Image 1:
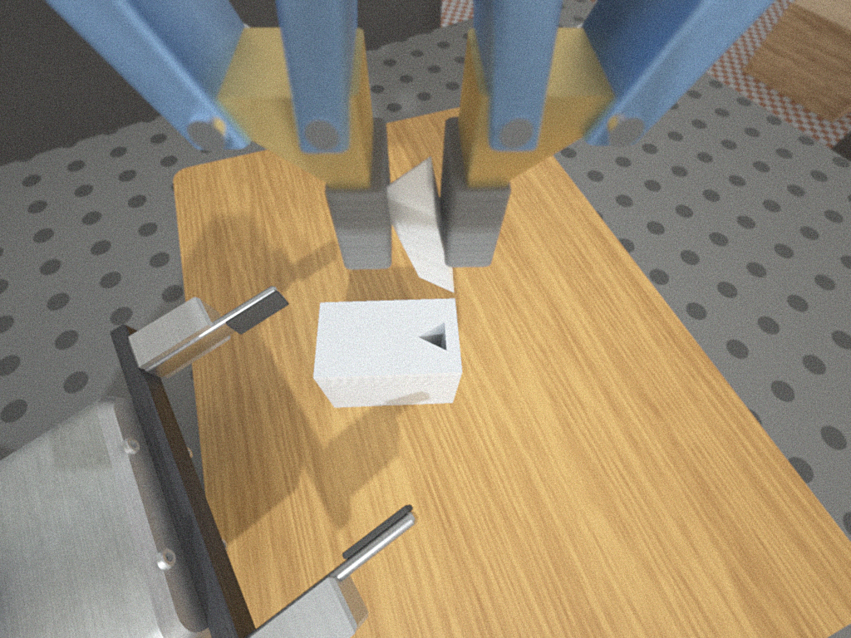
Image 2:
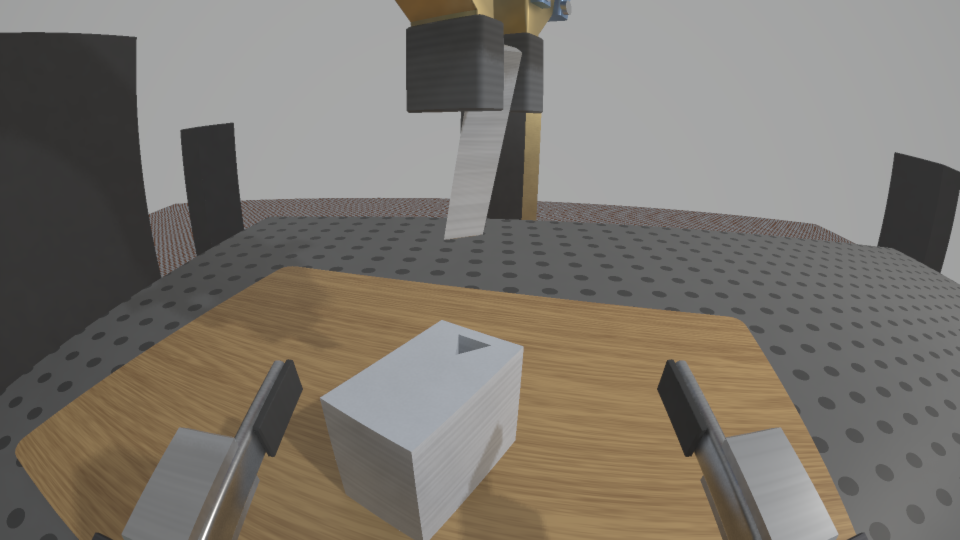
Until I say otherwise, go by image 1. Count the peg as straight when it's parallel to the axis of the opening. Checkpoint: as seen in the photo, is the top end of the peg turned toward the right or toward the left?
left
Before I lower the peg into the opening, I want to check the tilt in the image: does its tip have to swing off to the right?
No
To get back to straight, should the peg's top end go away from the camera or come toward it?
Away
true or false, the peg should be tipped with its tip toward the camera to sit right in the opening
true
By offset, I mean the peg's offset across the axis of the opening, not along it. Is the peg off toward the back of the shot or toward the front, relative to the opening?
Toward the back
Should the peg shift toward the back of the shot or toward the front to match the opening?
Toward the front
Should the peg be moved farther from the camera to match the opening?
No
